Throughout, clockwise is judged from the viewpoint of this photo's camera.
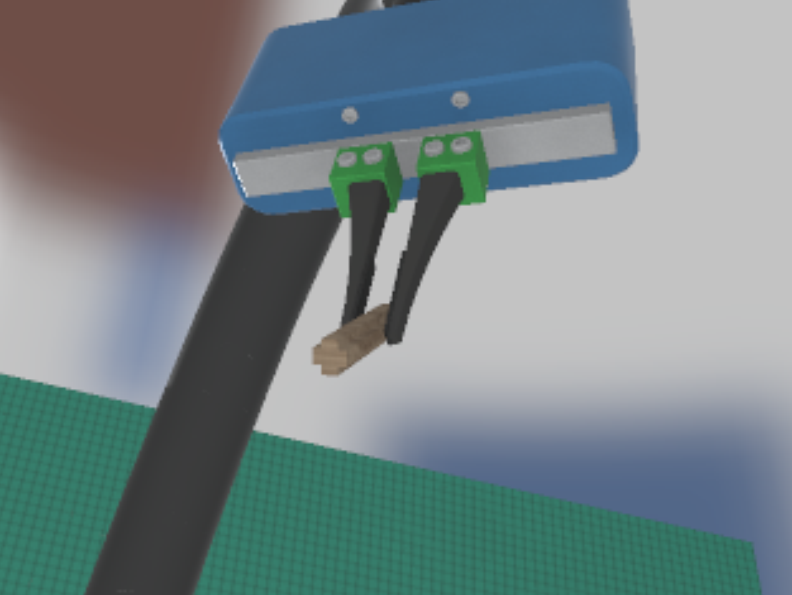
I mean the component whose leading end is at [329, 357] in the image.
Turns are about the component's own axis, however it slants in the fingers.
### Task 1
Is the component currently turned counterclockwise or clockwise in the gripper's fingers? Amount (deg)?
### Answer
Clockwise, 8 deg
